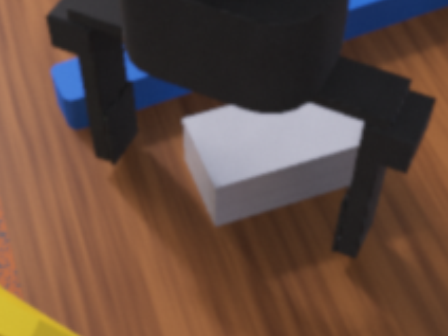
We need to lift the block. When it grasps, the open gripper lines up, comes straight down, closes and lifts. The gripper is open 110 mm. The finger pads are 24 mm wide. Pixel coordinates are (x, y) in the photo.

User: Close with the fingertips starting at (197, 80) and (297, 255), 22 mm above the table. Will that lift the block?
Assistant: Yes
